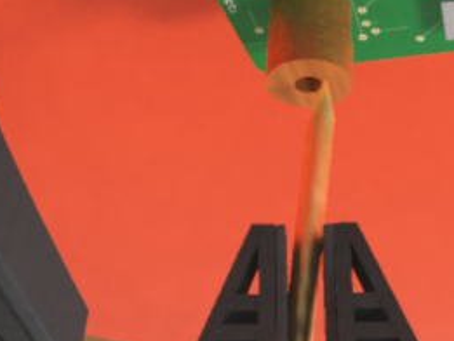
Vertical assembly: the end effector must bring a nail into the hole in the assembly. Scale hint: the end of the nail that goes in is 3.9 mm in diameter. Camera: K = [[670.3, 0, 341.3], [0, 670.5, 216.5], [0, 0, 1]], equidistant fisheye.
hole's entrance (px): (308, 84)
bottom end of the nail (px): (325, 81)
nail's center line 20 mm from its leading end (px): (310, 213)
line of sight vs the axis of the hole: 56 degrees
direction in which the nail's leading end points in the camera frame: [0.09, -0.96, 0.26]
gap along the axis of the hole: 0.0002 m
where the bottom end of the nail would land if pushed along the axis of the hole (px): (325, 80)
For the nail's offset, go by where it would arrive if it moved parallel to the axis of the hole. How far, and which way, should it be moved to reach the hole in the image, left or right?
2.3 mm left
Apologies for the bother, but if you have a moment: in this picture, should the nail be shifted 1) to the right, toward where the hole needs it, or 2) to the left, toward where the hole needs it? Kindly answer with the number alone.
2
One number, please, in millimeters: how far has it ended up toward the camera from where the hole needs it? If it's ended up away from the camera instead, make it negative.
+1.3 mm
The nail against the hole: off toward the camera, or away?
toward the camera
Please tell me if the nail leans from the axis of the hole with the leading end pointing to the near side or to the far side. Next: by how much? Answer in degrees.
8 degrees to the near side
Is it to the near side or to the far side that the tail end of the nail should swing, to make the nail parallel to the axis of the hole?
near side
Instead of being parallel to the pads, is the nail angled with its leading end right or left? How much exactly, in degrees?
7 degrees right
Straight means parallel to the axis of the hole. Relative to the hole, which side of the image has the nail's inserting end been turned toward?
Right
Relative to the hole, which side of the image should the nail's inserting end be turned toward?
Left
